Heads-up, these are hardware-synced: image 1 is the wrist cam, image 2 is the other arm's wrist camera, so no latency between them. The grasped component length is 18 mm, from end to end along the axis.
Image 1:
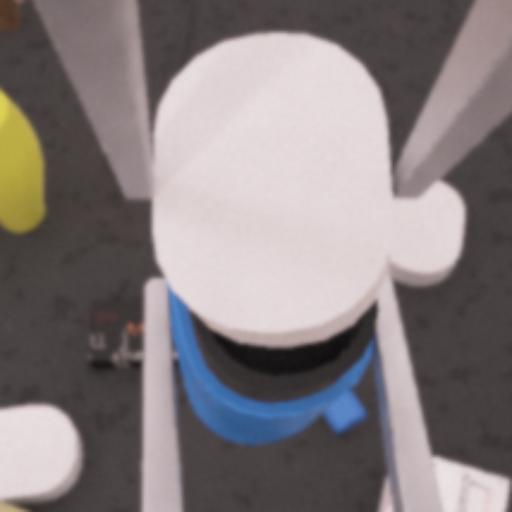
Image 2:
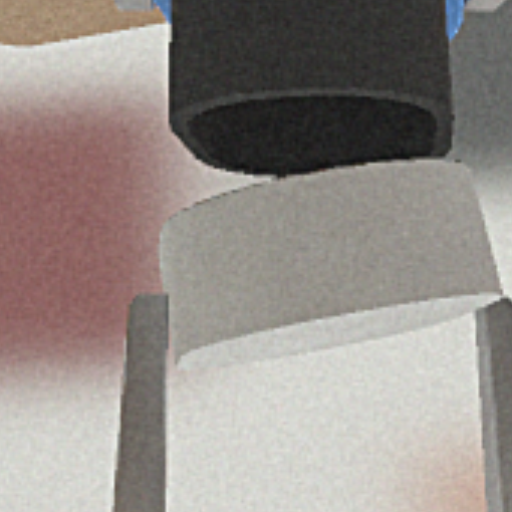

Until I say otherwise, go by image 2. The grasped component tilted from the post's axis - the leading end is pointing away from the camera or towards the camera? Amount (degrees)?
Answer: 0.5 degrees away
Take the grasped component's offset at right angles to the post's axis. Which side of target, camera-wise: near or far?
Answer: Far.
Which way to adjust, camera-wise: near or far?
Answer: Near.
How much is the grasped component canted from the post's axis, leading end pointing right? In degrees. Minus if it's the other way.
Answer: -10.1
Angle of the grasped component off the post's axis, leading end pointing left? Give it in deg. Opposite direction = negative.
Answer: +10.1
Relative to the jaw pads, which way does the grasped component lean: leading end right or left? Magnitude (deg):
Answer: 9.9 degrees left
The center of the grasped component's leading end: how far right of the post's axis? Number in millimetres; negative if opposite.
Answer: -1.8
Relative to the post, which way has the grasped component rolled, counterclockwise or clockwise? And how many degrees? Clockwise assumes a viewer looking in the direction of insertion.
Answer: 14.2 degrees clockwise
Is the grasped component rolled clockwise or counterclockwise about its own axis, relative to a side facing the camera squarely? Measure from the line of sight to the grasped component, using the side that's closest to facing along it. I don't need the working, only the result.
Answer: clockwise
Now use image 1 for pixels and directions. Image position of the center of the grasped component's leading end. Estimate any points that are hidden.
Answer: (276, 202)
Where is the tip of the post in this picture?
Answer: (274, 263)
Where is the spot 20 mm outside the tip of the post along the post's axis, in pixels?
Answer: (282, 235)
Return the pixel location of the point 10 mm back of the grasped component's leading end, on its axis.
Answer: (272, 187)
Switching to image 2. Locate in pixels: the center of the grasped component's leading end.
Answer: (305, 215)
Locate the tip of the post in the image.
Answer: (315, 139)
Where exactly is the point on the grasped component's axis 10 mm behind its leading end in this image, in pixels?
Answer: (319, 282)
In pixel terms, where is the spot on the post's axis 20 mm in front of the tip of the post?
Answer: (320, 282)
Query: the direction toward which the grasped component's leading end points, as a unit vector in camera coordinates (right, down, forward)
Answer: [-0.17, -0.92, 0.35]
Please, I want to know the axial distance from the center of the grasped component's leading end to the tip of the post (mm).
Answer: 9.0
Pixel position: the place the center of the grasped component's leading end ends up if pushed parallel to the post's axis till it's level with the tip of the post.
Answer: (303, 156)
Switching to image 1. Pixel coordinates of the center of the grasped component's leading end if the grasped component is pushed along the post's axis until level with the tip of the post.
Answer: (273, 216)
